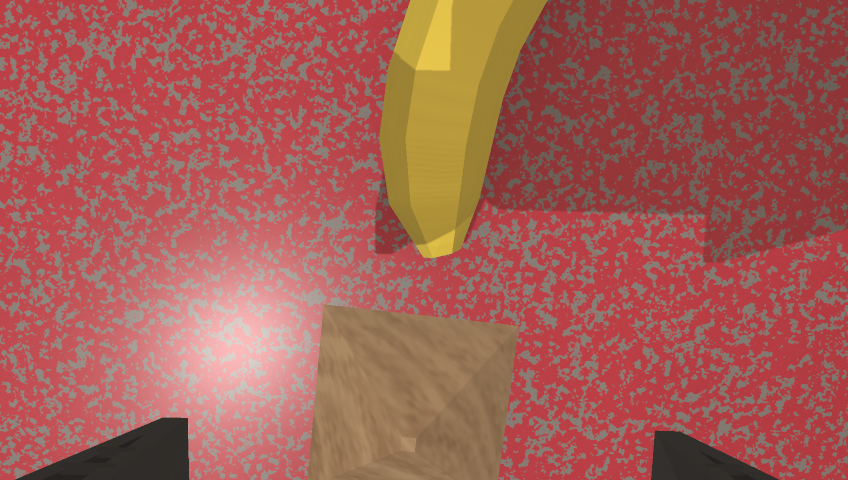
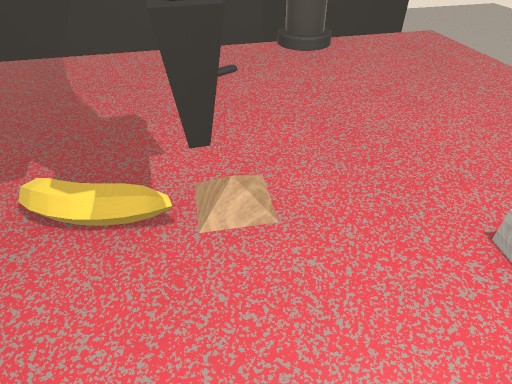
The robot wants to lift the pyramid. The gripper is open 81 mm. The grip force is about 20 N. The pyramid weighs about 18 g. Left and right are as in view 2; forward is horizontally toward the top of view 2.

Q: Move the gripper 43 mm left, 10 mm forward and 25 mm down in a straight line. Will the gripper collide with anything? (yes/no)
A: no
